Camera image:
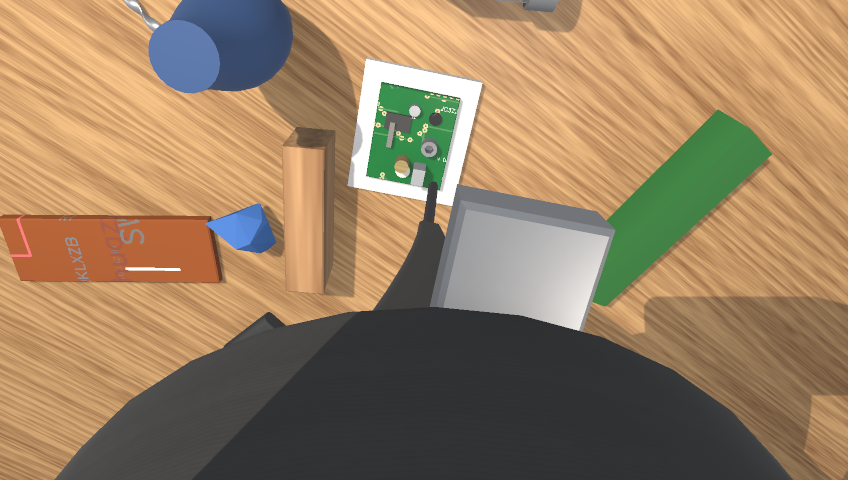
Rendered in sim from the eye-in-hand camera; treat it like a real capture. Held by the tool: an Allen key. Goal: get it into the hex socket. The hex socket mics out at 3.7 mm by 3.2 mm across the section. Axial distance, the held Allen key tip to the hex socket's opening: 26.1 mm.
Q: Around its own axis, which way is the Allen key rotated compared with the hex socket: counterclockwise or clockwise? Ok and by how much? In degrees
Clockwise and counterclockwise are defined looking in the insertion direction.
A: Unclear from this view: somewhere between 5 degrees clockwise and 24 degrees counterclockwise. I'd look again from closer, or from another side.
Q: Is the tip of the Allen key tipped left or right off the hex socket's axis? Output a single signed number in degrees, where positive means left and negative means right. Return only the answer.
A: -2
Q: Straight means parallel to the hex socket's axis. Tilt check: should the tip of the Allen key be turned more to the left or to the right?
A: left
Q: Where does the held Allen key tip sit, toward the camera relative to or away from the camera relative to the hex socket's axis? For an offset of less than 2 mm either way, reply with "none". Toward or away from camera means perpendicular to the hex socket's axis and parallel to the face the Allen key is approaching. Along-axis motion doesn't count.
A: away
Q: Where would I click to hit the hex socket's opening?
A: (429, 149)
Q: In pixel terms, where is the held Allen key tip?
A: (433, 185)
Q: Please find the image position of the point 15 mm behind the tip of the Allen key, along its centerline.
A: (431, 201)
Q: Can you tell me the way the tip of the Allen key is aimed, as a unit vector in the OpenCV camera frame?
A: [0.06, -0.45, 0.89]
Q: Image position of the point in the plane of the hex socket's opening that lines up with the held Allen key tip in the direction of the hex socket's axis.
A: (434, 160)
